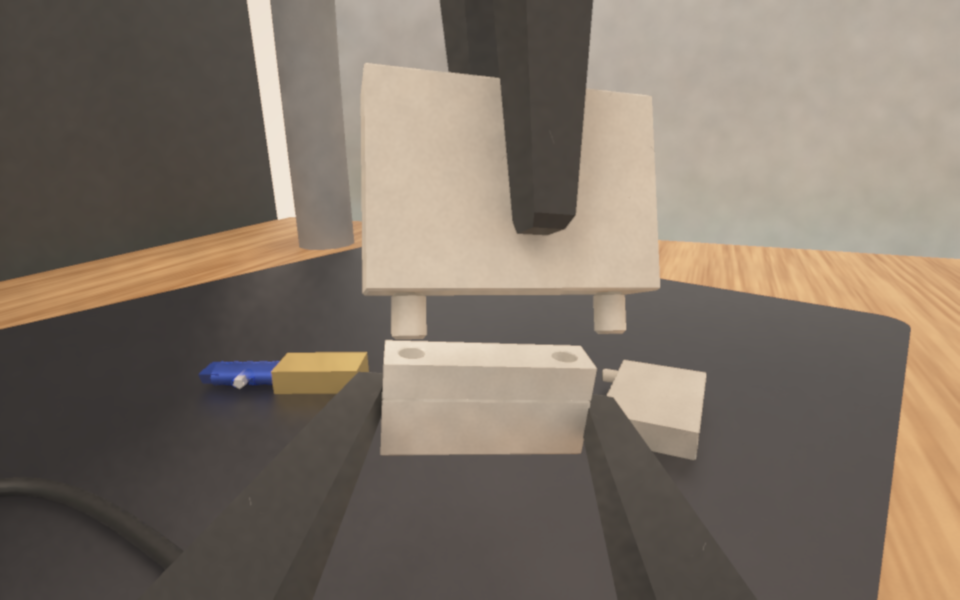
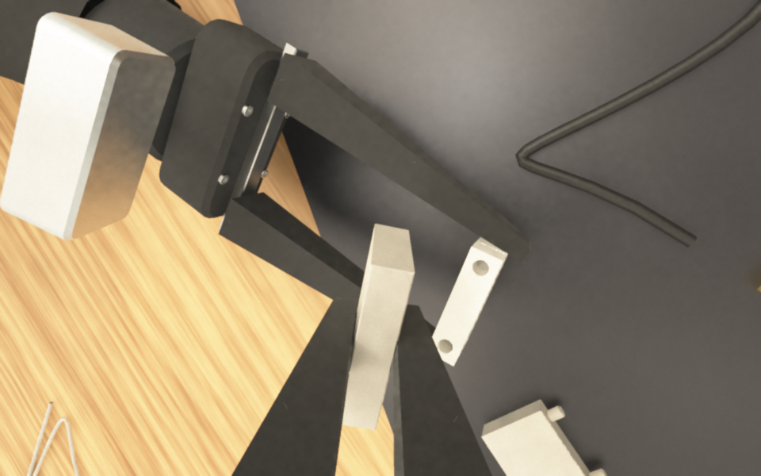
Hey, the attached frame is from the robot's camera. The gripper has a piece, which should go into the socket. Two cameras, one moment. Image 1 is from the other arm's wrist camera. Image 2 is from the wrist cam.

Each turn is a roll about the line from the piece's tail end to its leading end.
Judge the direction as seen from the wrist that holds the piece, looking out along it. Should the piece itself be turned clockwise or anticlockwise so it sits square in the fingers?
Anticlockwise
